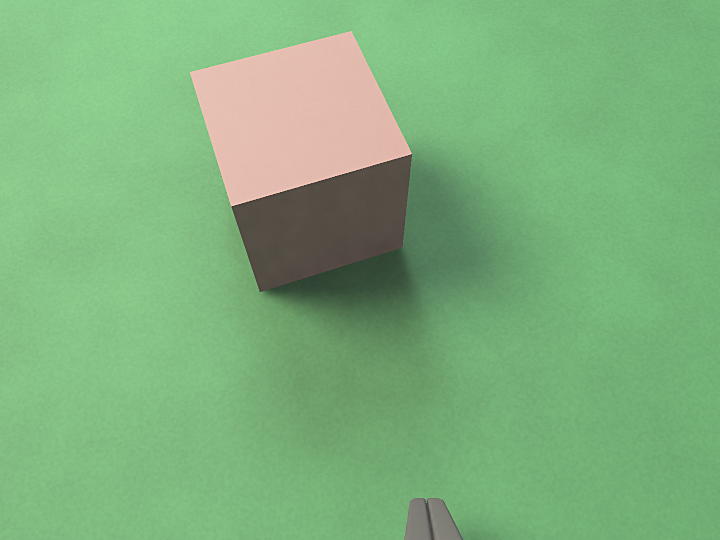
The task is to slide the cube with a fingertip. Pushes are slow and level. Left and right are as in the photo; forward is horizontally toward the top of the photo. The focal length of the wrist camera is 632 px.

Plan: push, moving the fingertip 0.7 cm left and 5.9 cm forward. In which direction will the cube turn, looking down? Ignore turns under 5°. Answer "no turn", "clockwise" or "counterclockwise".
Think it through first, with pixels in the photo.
The push goes from (425, 509) to (375, 206).
In the photo, it goes mostly up.
The center of mass is at (303, 166). Projected to the push's height, it's at (306, 184).
The push's line passes right of the center of mass.
Pushing up, right of the center of mass, turns it counterclockwise.
Answer: counterclockwise
